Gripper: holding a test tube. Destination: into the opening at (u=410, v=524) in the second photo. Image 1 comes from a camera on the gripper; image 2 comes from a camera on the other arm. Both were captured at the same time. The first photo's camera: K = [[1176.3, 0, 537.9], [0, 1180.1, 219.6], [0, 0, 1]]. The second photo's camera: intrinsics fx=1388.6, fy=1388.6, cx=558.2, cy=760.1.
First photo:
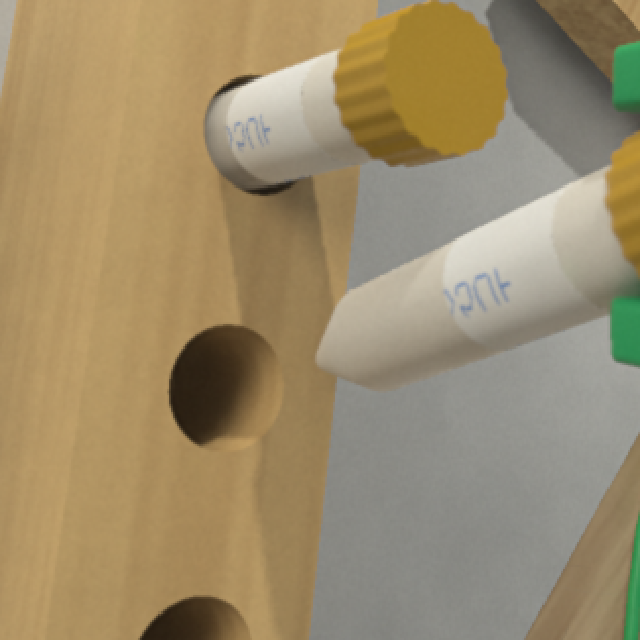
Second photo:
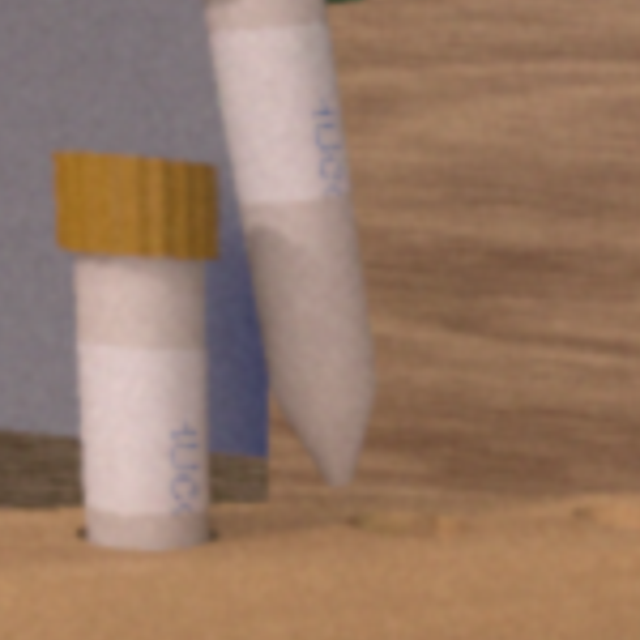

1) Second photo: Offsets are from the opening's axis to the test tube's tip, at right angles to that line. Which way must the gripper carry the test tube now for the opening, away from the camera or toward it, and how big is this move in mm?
Toward the camera, 8 mm.
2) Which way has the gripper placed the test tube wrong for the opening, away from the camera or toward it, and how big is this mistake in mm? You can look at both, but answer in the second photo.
Away from the camera, 8 mm.
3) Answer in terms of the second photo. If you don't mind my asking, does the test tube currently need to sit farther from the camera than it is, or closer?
closer
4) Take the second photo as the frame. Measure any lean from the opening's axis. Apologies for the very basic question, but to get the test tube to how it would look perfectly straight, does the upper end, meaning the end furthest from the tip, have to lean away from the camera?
Yes
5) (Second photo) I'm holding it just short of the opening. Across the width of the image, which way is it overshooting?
To the left.
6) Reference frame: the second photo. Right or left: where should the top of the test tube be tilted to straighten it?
right
